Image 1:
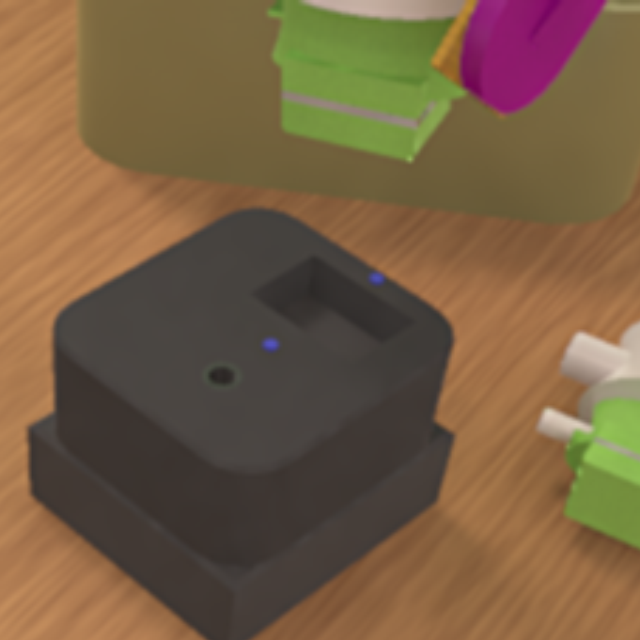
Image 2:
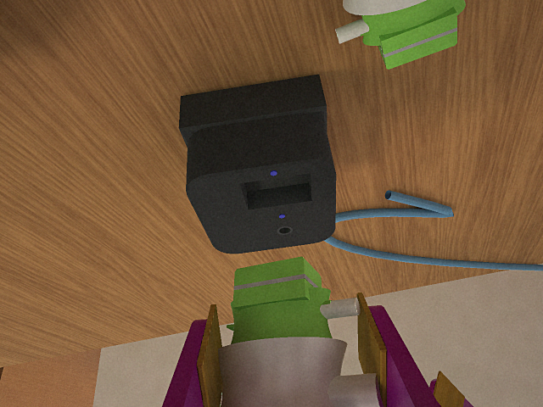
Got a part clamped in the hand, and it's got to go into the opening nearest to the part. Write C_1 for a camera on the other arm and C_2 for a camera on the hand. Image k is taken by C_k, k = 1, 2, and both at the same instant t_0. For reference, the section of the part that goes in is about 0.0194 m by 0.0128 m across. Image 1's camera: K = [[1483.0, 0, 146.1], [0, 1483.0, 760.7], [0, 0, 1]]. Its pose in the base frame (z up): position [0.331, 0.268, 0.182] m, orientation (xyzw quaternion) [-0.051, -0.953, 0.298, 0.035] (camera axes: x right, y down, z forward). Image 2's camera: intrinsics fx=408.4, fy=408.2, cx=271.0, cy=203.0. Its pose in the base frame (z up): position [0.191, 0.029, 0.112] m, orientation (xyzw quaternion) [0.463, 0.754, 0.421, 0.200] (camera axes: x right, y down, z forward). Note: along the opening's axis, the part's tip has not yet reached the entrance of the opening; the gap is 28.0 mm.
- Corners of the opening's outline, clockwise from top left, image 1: (248, 293), (314, 254), (416, 321), (351, 363)
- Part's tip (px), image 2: (278, 271)
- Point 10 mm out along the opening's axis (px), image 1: (341, 251)
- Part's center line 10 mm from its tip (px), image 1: (369, 52)
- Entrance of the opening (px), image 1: (332, 307)

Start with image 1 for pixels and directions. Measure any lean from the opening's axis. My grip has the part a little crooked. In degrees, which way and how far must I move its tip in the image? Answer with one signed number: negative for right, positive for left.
5.5°

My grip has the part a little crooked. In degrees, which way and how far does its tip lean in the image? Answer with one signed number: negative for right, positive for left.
-5.5°
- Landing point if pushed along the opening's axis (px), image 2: (269, 187)
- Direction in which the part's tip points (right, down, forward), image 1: [0.05, 0.61, 0.79]
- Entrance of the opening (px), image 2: (277, 192)

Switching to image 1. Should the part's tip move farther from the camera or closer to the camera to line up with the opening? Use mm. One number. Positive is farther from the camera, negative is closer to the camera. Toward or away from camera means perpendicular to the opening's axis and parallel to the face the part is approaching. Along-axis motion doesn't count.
-3.8

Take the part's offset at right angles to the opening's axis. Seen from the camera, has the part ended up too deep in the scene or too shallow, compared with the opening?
Too deep
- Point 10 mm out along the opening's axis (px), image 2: (280, 219)

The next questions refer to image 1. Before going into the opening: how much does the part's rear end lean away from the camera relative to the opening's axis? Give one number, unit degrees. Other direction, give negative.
+1.6
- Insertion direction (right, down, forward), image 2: [-0.09, -0.82, 0.57]

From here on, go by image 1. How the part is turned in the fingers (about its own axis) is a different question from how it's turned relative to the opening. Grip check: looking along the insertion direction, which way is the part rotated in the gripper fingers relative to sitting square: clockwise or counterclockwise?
Counterclockwise

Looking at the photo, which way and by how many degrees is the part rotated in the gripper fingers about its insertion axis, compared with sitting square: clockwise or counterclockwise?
counterclockwise, 21.8°
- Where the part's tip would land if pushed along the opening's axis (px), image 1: (336, 292)
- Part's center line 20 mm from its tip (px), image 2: (279, 348)

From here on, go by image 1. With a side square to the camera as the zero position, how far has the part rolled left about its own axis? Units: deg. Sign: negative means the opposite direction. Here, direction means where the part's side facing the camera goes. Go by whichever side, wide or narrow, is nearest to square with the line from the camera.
+21.2

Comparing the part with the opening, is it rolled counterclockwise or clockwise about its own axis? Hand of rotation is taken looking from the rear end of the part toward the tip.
Counterclockwise

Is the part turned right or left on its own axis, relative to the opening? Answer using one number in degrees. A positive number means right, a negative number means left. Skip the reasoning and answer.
+18.3
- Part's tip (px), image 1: (364, 123)
